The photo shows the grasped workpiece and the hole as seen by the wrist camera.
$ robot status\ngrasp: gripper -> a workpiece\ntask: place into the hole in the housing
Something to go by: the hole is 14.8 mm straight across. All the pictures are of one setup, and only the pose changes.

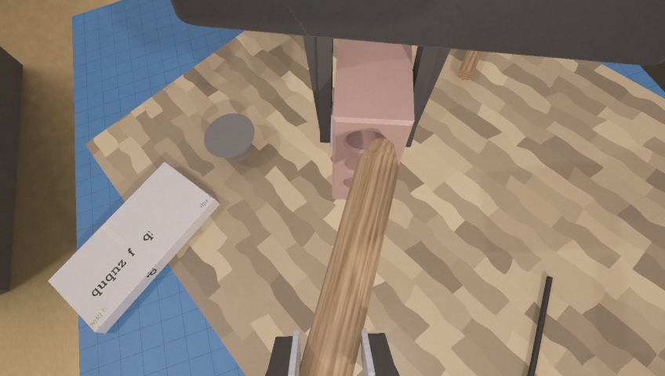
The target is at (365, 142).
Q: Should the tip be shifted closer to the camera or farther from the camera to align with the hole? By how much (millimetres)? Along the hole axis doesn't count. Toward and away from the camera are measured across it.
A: farther, 11.1 mm
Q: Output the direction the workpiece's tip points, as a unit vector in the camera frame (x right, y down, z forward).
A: [0.26, -0.88, 0.39]

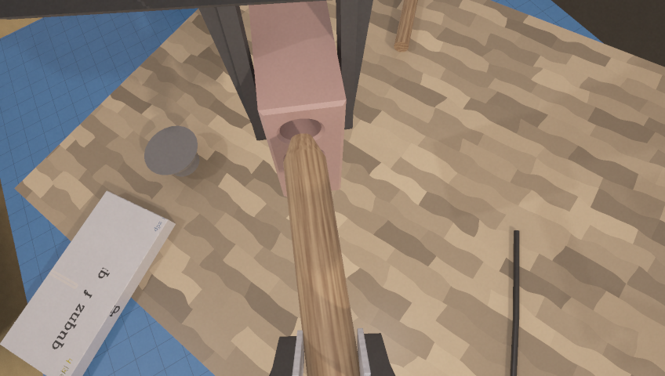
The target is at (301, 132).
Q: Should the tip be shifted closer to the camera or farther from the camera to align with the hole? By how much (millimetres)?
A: farther, 2.0 mm
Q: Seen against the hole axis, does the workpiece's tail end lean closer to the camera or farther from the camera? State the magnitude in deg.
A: 0°
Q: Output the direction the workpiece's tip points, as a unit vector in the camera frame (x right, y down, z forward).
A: [-0.15, -0.91, 0.39]

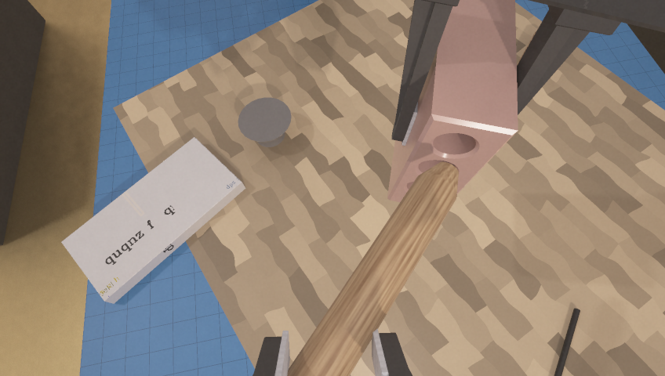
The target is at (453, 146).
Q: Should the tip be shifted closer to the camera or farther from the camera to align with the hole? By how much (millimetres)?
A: farther, 4.2 mm
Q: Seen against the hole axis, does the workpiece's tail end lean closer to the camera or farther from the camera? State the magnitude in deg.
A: closer, 6°
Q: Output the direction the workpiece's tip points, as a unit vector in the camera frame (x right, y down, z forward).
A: [0.57, -0.75, 0.34]
